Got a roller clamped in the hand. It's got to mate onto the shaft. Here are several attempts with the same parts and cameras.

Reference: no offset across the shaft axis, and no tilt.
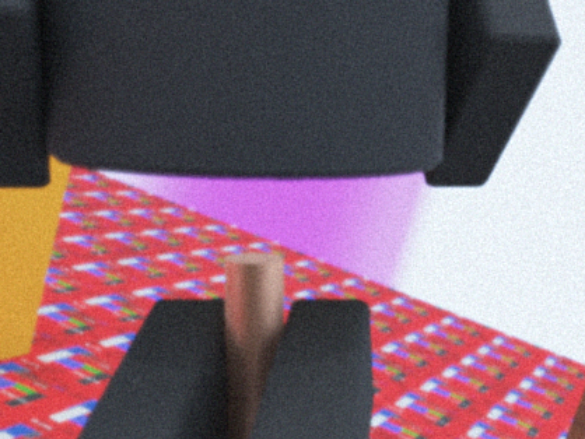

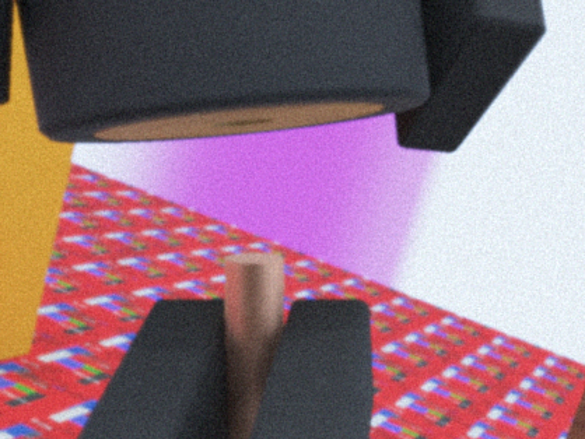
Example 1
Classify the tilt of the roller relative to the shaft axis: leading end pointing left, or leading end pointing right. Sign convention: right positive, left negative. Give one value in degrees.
7.1

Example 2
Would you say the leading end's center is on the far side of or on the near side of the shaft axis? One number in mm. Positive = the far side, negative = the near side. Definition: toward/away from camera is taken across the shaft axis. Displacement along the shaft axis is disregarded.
1.5
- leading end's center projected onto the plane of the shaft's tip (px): (245,255)
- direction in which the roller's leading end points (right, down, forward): [0.11, 0.98, 0.16]
